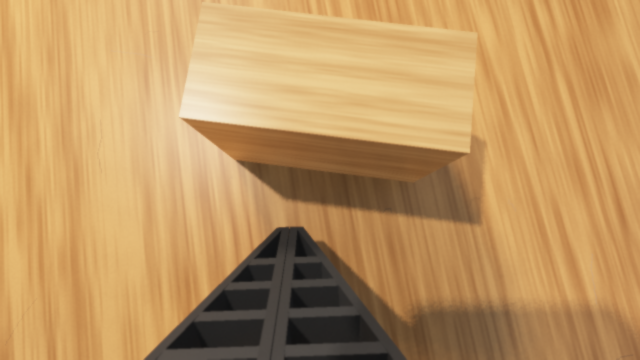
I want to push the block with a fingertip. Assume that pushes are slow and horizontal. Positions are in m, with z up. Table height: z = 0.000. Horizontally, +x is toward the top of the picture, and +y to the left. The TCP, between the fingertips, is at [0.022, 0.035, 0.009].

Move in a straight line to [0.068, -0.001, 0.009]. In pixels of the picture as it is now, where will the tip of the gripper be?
[403, 104]

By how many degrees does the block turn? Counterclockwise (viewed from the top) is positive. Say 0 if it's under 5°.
42

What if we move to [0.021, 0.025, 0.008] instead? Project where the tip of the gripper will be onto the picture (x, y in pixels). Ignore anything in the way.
[324, 253]

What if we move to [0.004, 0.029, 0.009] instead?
[311, 309]
